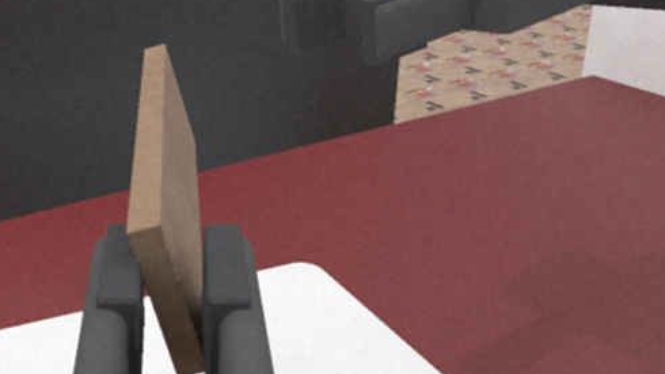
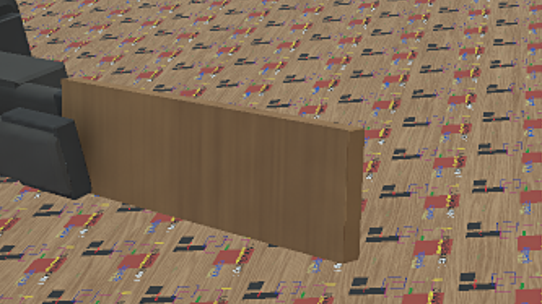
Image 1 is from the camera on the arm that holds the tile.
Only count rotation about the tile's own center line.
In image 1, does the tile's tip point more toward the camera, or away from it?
away

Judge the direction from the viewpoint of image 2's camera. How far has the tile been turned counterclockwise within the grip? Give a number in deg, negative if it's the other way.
-16
